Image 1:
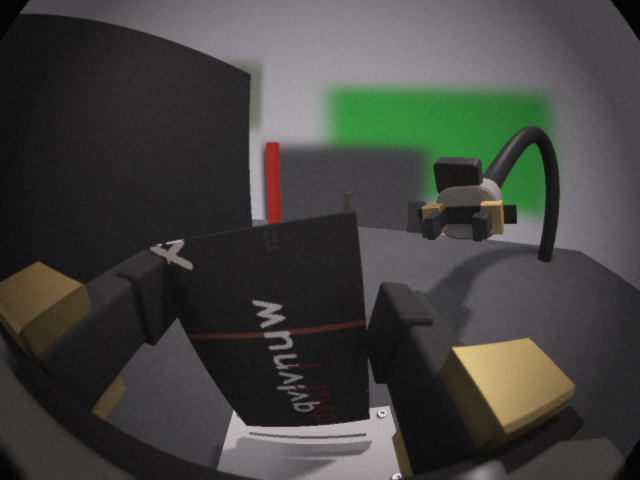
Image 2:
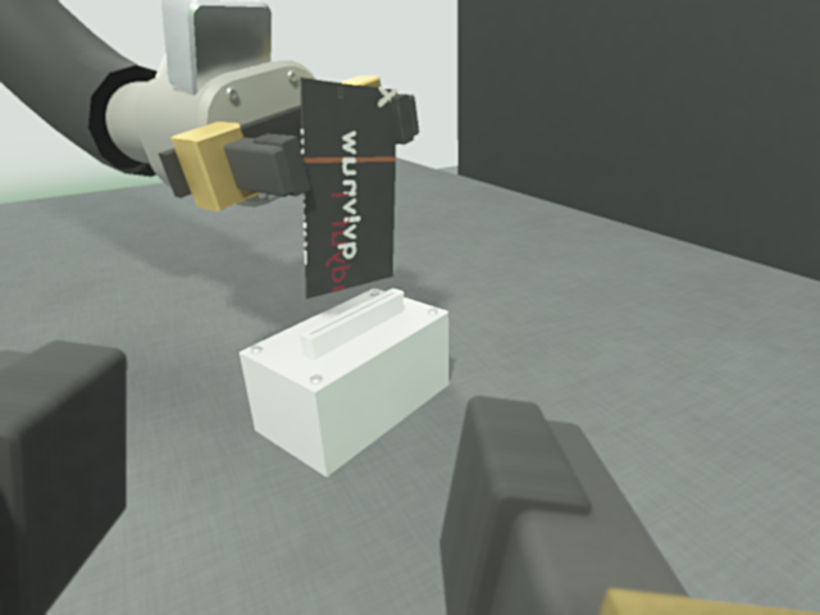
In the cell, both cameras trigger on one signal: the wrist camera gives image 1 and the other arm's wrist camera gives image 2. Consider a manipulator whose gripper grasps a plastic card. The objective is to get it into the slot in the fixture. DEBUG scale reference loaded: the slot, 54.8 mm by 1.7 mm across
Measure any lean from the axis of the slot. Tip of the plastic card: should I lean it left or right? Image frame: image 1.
Left.
